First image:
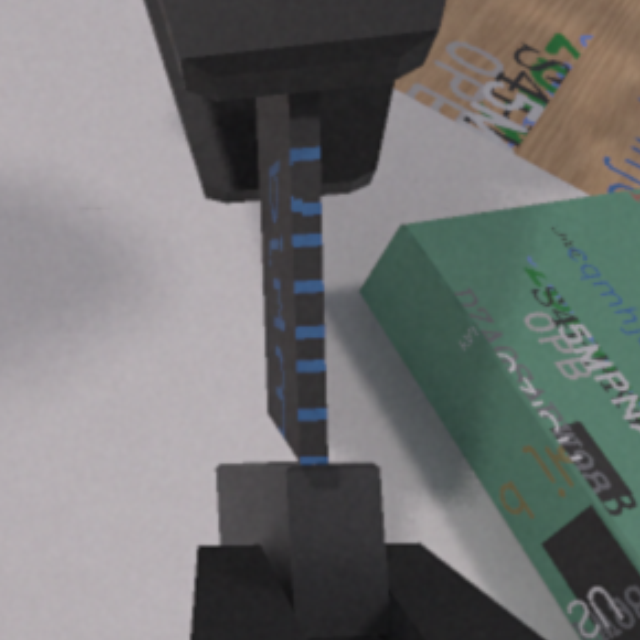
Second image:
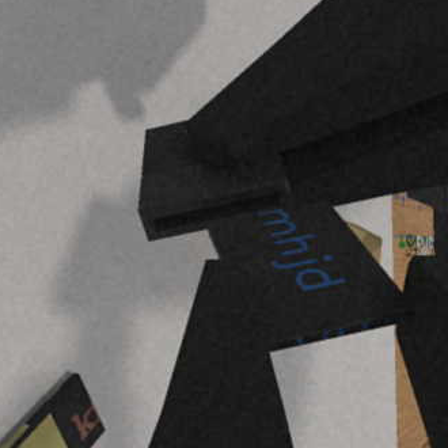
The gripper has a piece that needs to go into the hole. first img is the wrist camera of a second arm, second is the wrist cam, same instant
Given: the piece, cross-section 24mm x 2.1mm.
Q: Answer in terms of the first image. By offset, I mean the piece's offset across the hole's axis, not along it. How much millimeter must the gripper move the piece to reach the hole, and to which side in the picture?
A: 0.9 mm to the left
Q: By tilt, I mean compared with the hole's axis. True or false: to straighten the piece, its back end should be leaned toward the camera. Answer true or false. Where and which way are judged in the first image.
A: false
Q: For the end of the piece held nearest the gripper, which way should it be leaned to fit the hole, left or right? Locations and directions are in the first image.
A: left
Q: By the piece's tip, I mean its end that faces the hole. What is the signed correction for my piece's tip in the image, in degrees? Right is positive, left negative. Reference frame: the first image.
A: 1.5°
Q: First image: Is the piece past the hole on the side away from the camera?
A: No
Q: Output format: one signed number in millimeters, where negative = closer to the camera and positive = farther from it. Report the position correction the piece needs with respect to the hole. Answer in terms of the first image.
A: 9.9
